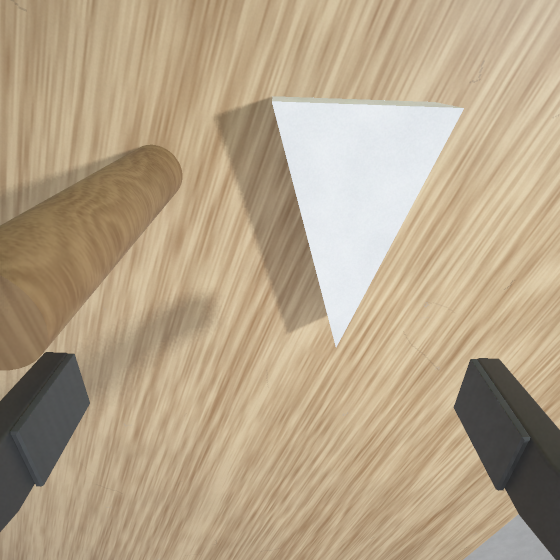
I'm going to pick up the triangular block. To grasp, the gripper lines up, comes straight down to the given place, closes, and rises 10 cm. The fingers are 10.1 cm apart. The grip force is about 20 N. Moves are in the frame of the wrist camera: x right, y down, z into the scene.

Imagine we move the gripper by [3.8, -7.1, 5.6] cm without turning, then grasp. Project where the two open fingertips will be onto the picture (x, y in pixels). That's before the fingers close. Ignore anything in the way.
[246, 171] and [488, 176]

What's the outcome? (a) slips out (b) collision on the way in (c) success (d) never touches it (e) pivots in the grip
c
